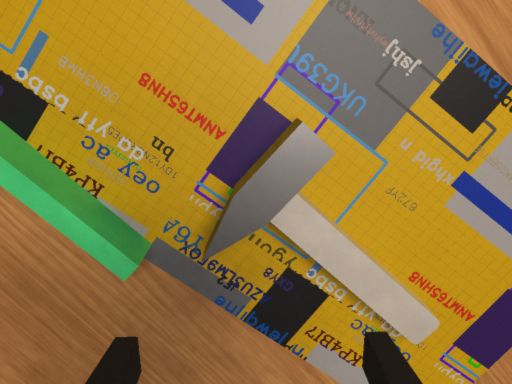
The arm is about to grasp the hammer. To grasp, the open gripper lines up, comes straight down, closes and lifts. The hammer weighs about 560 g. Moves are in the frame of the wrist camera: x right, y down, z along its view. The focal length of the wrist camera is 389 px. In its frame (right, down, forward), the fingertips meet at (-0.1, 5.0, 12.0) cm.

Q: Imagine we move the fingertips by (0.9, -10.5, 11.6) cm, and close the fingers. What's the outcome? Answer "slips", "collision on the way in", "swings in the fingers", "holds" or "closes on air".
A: closes on air

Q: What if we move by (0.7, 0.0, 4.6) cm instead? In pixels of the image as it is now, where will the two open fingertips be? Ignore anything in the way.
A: (189, 310) and (351, 306)

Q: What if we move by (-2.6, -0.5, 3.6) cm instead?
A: (100, 303) and (273, 300)

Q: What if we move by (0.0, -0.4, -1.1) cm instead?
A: (128, 358) and (373, 353)
